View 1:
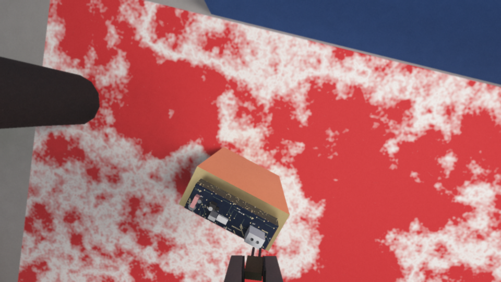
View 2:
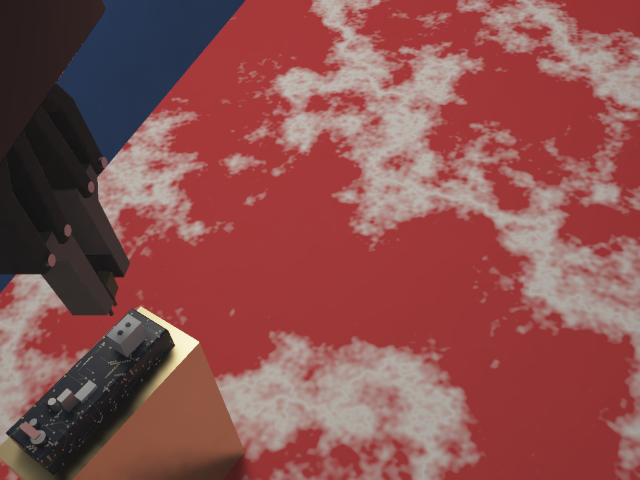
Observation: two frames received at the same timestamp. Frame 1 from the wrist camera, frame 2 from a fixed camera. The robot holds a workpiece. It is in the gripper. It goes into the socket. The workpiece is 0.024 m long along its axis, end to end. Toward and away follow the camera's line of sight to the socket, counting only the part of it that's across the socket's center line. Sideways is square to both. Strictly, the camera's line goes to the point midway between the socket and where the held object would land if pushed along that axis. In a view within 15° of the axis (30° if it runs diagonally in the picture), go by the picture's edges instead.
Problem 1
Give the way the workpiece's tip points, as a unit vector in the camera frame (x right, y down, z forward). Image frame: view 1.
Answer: [0.14, -0.23, 0.96]
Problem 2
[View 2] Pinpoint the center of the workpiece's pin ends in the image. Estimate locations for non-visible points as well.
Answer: (113, 309)
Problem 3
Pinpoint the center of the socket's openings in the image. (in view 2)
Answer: (123, 328)
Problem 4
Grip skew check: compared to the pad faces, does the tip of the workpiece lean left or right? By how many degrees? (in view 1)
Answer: right, 7 deg
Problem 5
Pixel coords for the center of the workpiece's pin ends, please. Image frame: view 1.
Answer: (257, 248)
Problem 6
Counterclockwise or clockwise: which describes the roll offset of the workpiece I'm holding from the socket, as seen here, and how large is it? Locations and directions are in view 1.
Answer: Counterclockwise, 27°.
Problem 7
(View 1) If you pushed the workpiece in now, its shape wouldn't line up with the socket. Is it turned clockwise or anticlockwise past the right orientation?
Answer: It's turned anticlockwise past it.
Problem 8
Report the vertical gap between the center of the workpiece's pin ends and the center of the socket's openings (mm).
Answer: 11.8 mm
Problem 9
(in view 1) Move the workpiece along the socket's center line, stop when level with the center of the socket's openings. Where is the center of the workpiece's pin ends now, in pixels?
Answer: (257, 238)
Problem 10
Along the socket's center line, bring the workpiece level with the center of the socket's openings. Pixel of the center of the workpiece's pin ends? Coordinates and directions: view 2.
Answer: (121, 324)
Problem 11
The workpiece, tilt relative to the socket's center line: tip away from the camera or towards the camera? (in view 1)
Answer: towards
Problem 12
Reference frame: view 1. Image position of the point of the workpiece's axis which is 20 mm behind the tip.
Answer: (253, 271)
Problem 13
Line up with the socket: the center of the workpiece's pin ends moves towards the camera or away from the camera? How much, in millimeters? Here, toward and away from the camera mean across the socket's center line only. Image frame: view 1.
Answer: away, 2.2 mm
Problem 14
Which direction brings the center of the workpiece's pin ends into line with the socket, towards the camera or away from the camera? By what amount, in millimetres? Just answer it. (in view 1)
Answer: away, 2.2 mm
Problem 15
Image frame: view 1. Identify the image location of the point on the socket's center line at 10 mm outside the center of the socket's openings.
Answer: (253, 249)
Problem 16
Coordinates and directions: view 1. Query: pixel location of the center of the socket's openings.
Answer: (254, 241)
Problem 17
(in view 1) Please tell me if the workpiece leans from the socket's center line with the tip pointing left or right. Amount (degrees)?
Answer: right, 4 deg
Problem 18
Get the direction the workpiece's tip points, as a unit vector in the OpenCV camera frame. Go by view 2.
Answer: [0.00, 0.58, 0.81]
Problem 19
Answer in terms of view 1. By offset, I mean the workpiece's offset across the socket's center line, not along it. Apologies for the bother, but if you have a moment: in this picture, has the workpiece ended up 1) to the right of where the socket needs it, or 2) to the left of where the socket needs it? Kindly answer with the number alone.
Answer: 1
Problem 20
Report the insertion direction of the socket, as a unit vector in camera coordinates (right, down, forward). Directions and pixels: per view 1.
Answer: [0.06, -0.11, 0.99]
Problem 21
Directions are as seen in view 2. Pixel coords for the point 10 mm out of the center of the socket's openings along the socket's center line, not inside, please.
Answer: (117, 316)
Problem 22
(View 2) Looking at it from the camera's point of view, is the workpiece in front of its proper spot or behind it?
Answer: behind
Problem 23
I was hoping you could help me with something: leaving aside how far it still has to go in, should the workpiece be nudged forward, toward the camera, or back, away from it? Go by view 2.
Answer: forward
